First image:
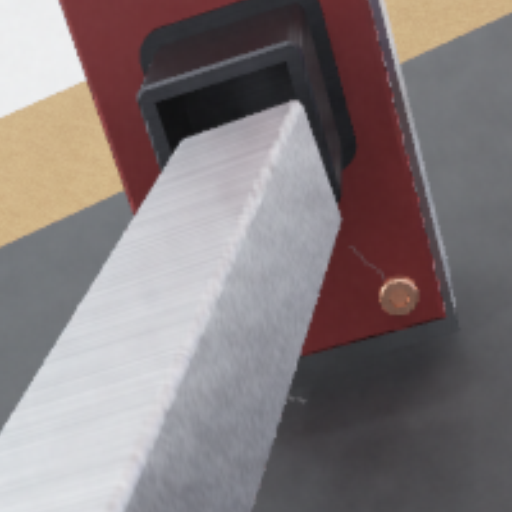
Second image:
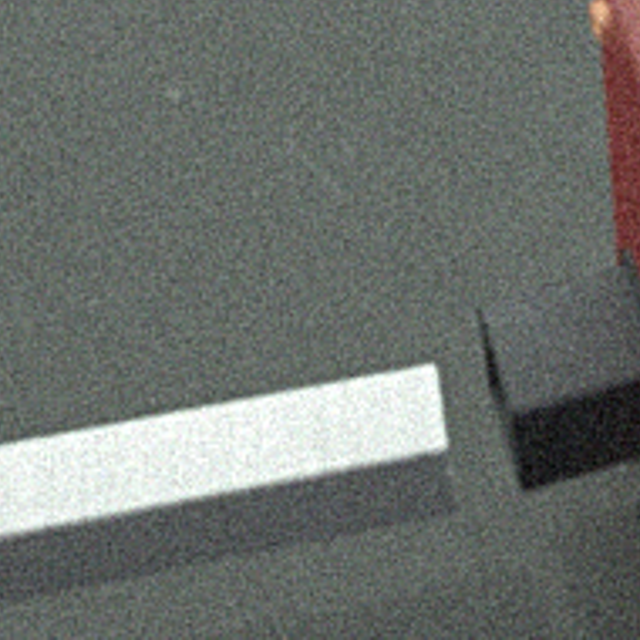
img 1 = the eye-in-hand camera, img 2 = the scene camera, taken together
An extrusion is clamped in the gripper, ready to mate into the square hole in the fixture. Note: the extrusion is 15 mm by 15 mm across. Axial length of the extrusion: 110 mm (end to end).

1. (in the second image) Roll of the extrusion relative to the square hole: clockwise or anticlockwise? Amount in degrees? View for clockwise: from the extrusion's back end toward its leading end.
4° anticlockwise
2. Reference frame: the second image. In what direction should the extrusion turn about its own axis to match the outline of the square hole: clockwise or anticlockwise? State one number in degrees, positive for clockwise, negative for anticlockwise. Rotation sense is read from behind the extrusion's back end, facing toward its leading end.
4
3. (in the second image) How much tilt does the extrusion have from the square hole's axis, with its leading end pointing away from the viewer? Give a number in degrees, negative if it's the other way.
-4
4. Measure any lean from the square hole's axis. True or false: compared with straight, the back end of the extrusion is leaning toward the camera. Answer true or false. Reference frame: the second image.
false
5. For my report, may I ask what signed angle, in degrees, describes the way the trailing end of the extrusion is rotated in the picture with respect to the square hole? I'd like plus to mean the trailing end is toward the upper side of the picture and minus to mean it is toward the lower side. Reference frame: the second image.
+5°
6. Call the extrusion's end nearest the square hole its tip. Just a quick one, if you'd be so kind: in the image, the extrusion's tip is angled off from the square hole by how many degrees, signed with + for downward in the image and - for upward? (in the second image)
+5°
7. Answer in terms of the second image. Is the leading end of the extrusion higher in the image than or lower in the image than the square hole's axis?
Lower
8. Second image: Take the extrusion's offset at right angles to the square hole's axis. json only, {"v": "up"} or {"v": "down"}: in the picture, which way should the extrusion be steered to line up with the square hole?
{"v": "up"}
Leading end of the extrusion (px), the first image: (260, 184)
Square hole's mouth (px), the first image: (240, 149)
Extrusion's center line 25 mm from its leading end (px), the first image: (222, 266)
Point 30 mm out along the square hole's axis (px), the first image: (224, 233)
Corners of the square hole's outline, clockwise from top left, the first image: (154, 102), (286, 61), (323, 194), (197, 231)
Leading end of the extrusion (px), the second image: (445, 438)
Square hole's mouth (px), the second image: (499, 399)
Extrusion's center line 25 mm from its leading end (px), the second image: (258, 475)
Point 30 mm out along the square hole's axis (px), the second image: (280, 462)
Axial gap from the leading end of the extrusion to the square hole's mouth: 8.2 mm
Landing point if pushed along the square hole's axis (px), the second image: (504, 421)
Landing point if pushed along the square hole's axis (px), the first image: (263, 162)
